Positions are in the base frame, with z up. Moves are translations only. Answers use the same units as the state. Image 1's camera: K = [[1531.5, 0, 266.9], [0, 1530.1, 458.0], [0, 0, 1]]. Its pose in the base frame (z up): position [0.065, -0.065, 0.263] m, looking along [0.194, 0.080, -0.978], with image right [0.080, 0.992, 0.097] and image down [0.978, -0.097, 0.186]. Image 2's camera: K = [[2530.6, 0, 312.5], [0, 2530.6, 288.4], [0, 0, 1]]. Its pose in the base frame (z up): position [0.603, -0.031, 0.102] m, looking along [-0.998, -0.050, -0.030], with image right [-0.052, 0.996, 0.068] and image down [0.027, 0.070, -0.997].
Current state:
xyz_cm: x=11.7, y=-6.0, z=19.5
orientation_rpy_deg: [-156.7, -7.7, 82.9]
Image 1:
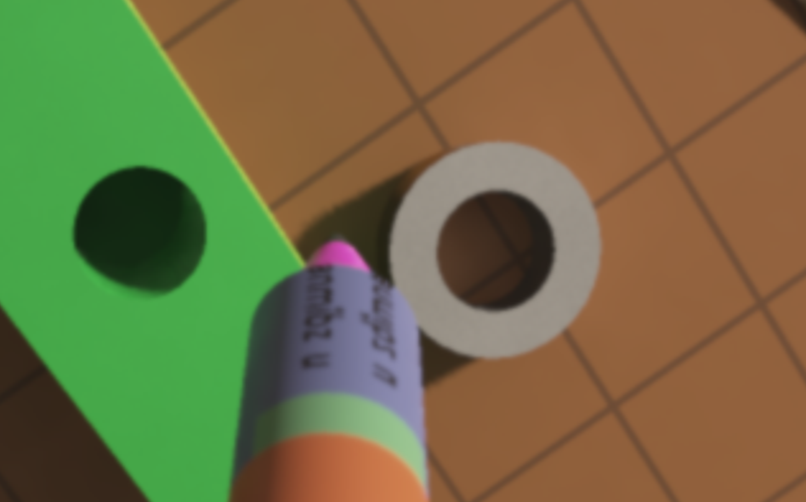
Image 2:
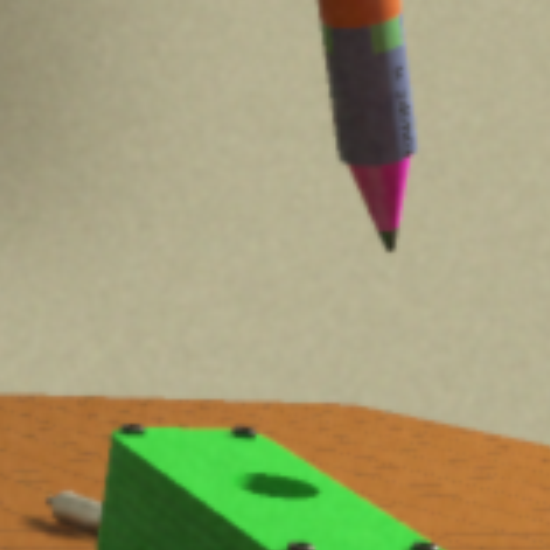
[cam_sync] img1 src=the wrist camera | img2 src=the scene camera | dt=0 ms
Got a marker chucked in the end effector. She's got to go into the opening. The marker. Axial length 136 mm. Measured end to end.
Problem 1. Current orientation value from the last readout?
[-156.7, -7.7, 82.9]

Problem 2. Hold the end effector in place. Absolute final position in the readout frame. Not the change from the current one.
x=11.7, y=-6.0, z=19.5
